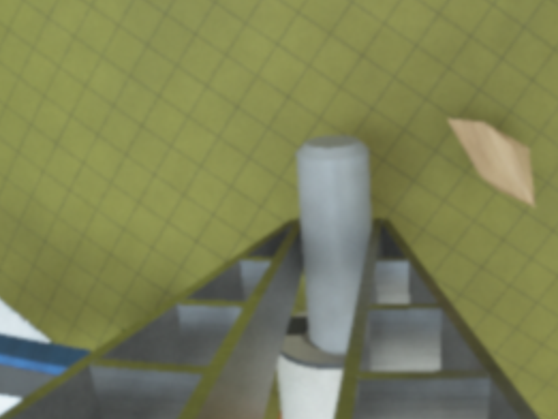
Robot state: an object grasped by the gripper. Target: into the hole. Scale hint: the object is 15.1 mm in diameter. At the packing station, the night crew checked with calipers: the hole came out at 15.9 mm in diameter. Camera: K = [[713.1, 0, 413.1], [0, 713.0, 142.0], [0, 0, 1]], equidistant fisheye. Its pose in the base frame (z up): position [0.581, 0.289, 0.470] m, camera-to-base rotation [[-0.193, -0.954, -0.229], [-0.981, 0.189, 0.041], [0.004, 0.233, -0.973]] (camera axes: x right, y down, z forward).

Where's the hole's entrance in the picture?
(333, 333)
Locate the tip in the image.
(343, 341)
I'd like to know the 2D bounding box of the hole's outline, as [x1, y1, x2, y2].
[300, 318, 366, 349]
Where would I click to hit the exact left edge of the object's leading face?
(319, 343)
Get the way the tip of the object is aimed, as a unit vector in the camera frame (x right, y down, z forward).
[0.01, 0.97, 0.24]
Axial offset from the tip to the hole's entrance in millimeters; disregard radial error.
2 mm
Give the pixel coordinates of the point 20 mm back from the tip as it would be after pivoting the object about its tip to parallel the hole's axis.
(339, 262)
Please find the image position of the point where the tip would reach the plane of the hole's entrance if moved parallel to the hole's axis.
(343, 349)
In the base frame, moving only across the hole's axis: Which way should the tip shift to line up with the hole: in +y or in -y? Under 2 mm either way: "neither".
+y
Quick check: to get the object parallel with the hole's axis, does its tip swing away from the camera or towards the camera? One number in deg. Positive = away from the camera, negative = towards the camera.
0
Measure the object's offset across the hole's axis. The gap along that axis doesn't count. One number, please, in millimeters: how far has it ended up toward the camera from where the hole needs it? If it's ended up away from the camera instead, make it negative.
+8 mm
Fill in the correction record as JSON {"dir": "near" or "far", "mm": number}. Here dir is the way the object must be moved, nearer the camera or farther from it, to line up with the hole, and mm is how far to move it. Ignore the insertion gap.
{"dir": "far", "mm": 8}
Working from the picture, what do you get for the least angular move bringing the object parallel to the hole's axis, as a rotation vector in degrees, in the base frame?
[0, 0, -1]
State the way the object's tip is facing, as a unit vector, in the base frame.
[-0.98, 0.18, -0.01]
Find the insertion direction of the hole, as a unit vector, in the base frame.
[-0.98, 0.19, 0.00]
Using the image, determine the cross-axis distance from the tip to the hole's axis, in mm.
8
